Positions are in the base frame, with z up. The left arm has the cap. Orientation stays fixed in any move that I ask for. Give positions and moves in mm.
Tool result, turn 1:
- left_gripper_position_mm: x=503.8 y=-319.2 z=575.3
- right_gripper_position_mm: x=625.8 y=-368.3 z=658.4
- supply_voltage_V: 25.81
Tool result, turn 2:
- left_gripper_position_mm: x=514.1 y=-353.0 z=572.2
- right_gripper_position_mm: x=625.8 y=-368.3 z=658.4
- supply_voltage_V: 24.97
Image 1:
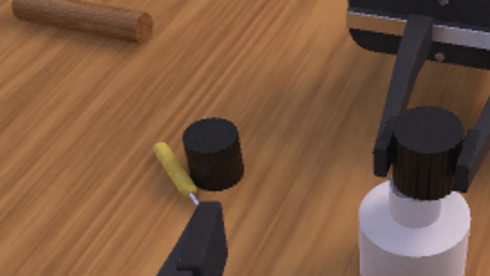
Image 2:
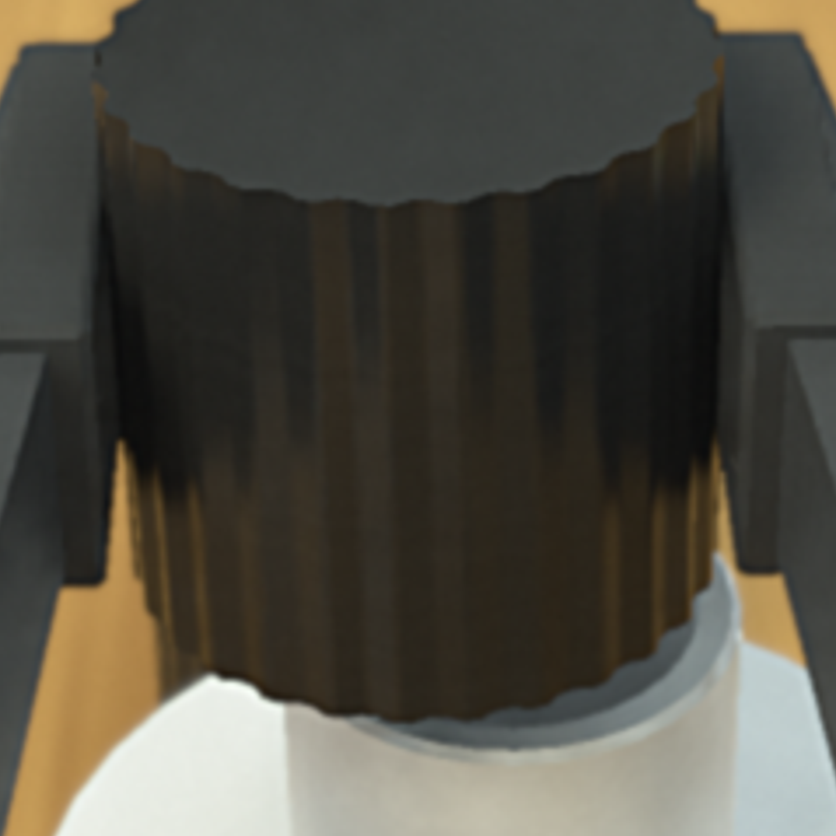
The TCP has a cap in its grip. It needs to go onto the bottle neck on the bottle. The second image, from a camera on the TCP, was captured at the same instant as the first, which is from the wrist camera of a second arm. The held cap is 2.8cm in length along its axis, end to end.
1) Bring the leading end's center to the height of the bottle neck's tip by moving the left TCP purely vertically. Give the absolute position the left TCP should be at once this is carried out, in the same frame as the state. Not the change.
x=514.1 y=-353.0 z=567.8
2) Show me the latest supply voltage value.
24.97 V
